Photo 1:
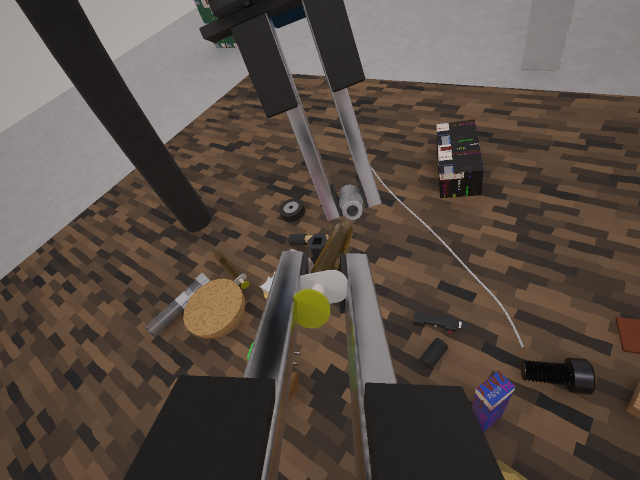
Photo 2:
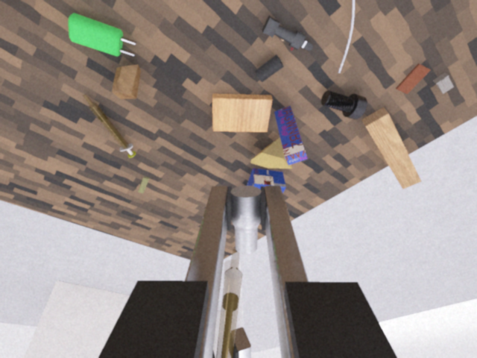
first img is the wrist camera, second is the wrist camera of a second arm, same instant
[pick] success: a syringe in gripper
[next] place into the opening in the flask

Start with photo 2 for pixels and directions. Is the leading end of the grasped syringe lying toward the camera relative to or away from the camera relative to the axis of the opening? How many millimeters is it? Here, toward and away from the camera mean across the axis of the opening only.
5.4 mm away
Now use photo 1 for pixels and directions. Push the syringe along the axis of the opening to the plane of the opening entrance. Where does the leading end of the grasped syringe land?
[346, 221]
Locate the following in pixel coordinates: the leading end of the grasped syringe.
[346, 224]
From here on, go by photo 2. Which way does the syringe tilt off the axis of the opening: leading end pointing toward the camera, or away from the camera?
Away
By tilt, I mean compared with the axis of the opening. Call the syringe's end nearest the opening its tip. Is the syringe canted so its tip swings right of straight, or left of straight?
Right
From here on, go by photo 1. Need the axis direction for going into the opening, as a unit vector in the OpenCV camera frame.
[0.03, -0.38, 0.93]
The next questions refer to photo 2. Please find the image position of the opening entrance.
[246, 247]
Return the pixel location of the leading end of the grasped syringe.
[236, 250]
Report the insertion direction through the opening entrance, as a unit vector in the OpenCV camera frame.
[-0.02, -0.94, -0.35]
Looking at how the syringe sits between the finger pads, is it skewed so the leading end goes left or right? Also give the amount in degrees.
9.0° right
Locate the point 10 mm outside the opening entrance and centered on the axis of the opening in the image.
[246, 262]
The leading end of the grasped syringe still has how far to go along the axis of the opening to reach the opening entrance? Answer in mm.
5.6 mm
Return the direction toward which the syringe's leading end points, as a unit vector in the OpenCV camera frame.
[0.10, -0.97, -0.23]
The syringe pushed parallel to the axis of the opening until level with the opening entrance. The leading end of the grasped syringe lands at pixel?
[236, 242]
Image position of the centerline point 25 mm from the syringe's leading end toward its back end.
[232, 286]
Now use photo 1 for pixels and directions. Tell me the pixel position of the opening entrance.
[352, 210]
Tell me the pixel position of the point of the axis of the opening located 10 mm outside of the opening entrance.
[353, 216]
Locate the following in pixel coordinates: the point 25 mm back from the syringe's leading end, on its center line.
[341, 236]
